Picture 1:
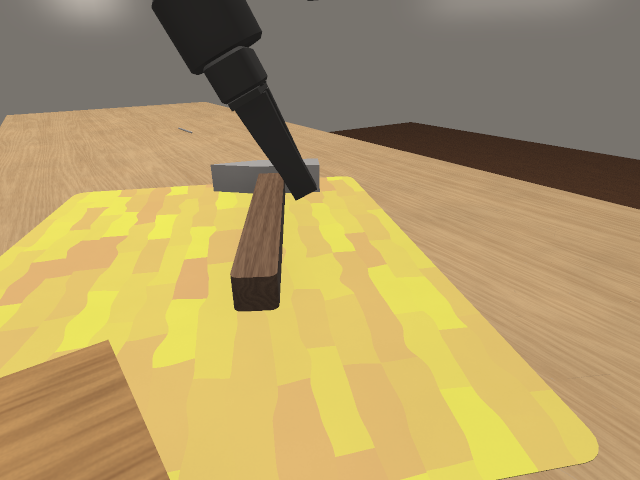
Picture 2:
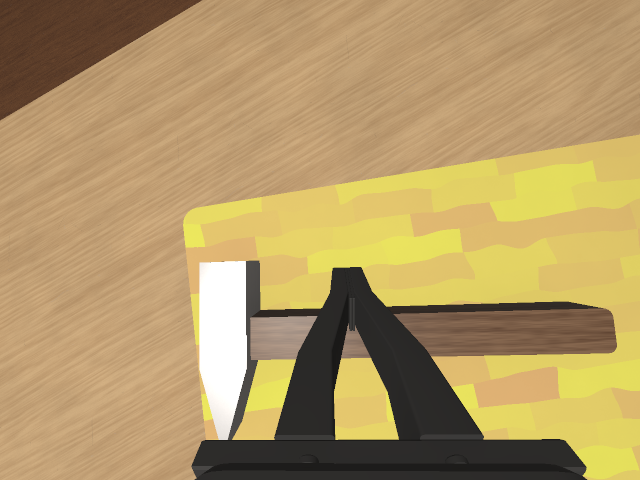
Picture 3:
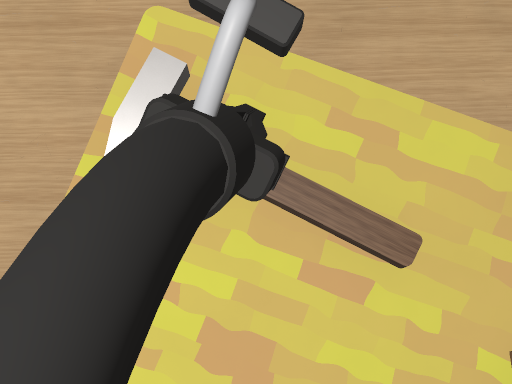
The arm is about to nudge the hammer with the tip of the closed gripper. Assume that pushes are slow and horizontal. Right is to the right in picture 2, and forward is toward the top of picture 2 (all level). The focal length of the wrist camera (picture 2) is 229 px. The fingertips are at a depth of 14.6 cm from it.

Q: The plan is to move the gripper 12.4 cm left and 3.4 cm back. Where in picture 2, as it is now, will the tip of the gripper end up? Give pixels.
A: (155, 334)

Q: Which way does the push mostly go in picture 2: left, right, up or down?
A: left

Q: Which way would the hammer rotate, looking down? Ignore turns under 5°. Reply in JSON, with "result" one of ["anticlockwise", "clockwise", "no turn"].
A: {"result": "anticlockwise"}
